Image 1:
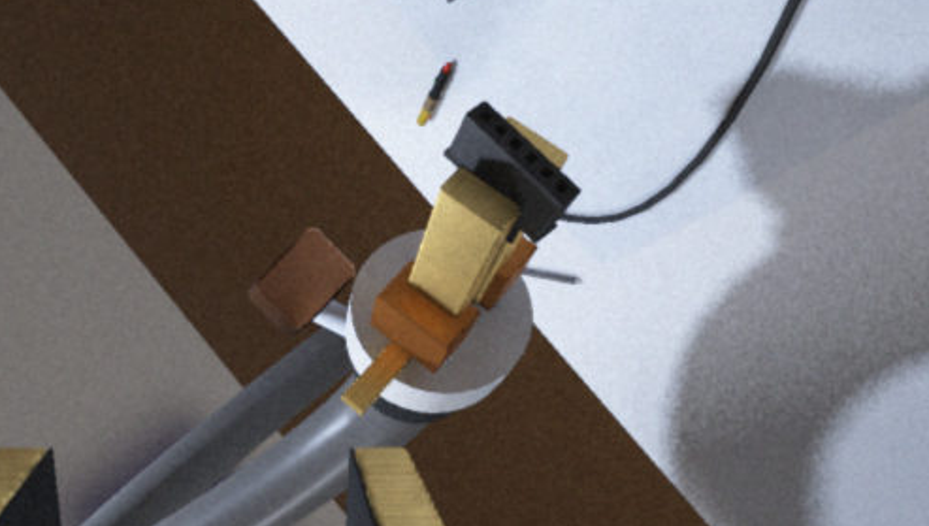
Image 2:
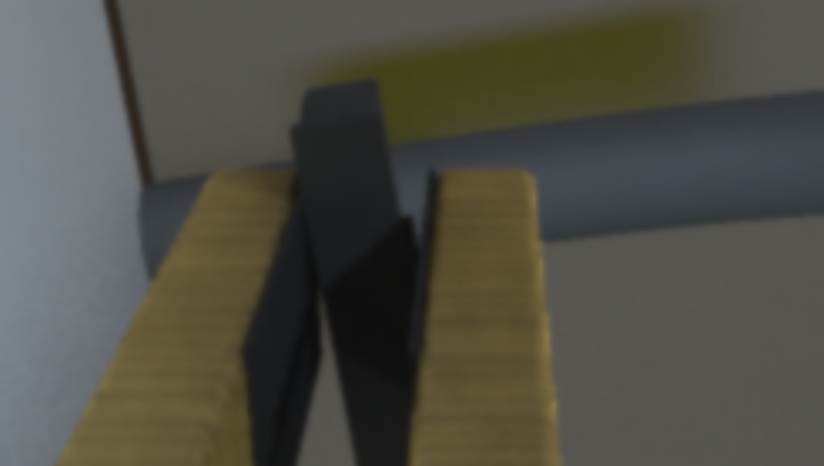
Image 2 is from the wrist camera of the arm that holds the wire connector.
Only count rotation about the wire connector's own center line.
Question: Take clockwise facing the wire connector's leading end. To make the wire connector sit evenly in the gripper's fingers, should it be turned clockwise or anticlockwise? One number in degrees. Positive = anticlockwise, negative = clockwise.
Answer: 8
